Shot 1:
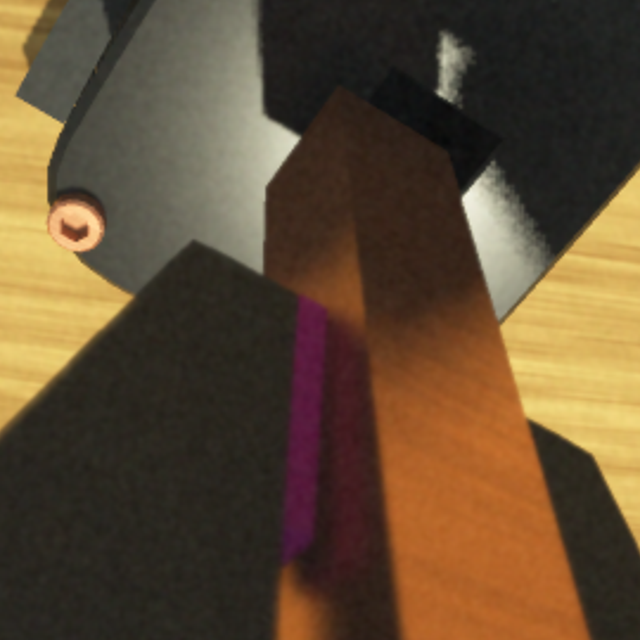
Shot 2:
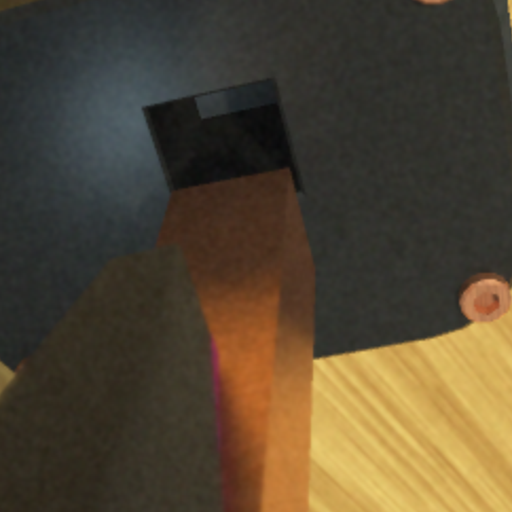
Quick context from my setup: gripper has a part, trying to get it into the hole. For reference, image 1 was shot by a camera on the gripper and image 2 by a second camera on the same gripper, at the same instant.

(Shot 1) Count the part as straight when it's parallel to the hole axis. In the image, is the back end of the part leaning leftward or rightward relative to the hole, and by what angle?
Rightward, 3°
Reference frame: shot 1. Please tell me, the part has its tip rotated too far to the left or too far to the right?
Too far to the left.
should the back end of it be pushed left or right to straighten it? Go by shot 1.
left
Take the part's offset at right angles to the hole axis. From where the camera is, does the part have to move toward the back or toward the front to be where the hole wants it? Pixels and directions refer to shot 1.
back
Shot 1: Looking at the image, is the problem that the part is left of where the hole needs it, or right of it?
It's left of it.
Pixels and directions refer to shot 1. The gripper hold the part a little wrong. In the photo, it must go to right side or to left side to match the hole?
Right side
